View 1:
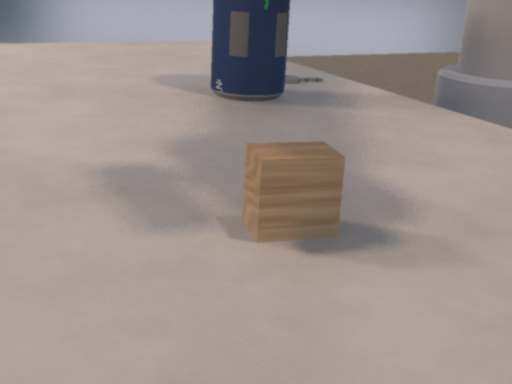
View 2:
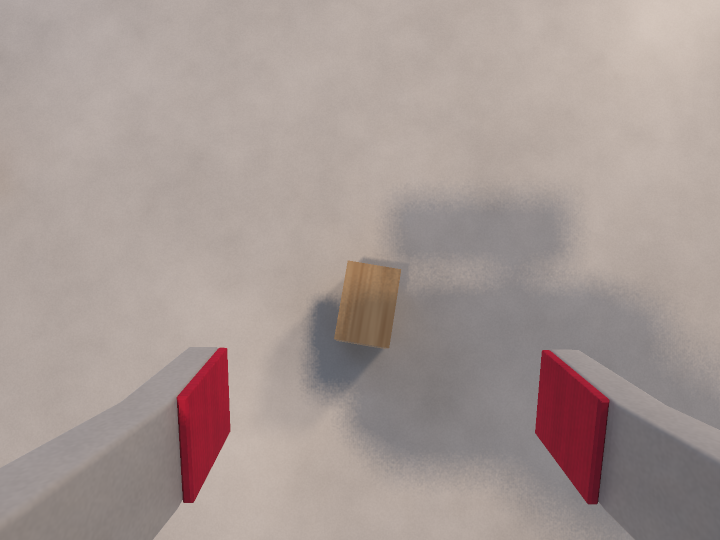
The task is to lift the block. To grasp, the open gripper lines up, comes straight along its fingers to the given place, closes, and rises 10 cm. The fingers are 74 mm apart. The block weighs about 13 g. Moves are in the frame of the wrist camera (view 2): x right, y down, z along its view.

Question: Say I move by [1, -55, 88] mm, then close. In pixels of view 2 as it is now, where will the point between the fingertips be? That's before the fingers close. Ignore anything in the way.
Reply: [376, 209]

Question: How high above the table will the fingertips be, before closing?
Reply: 20 mm

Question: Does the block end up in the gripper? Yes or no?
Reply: No

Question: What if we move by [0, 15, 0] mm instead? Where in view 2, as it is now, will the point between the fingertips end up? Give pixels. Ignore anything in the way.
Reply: [384, 451]

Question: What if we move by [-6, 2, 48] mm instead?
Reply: [359, 360]

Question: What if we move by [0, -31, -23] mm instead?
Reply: [390, 259]

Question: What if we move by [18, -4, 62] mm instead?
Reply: [422, 335]

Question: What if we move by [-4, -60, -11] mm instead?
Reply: [366, 125]

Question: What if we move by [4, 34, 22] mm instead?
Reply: [393, 488]

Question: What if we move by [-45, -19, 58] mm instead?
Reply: [253, 296]

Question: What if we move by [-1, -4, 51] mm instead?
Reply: [373, 341]
